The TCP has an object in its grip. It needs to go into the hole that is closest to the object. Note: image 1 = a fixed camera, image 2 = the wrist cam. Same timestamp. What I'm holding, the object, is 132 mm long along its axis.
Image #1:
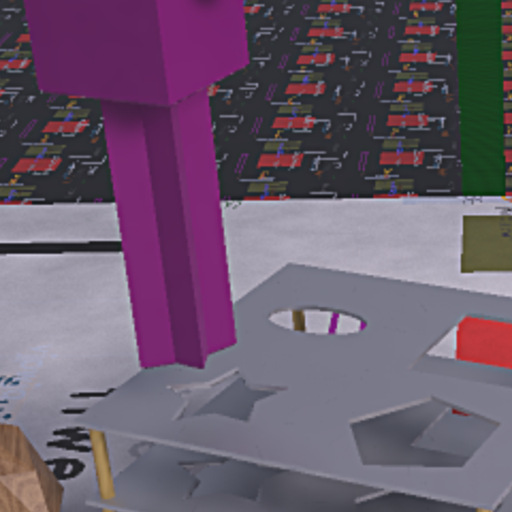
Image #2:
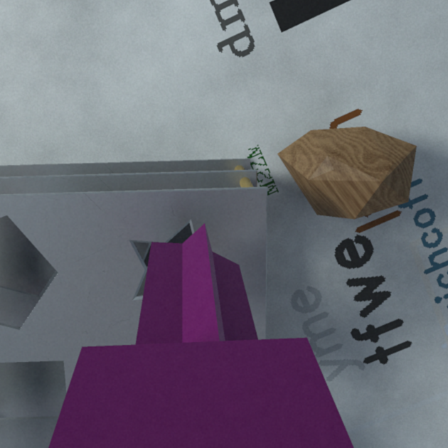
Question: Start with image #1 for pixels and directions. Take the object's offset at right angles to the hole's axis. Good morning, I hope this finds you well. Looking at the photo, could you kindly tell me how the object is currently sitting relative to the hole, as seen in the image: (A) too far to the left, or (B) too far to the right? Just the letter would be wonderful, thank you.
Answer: A
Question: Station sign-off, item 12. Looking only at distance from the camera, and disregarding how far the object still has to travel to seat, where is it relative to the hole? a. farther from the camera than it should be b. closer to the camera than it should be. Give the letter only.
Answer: b
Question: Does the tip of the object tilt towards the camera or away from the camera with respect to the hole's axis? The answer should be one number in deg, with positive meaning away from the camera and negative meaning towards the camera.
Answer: 0.2
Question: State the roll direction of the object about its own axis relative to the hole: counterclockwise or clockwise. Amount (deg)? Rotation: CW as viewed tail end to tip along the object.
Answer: 0.8° counterclockwise
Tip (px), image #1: (183, 352)
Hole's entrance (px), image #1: (222, 395)
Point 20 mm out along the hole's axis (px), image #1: (216, 342)
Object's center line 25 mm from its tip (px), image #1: (174, 282)
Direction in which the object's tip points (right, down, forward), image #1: [0.01, 0.86, 0.51]
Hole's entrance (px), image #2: (175, 269)
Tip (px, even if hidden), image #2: (191, 265)
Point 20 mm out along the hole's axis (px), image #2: (174, 290)
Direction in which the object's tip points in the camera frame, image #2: [-0.01, -0.23, 0.97]
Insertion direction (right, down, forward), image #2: [-0.01, -0.23, 0.97]
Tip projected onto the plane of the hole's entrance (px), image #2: (190, 246)
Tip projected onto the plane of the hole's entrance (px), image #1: (190, 405)
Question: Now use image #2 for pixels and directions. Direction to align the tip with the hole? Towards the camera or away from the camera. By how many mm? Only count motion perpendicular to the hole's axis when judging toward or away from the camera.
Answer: 10.0 mm away
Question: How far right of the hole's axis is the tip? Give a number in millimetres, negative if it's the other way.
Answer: 6.4
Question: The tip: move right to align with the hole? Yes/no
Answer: No
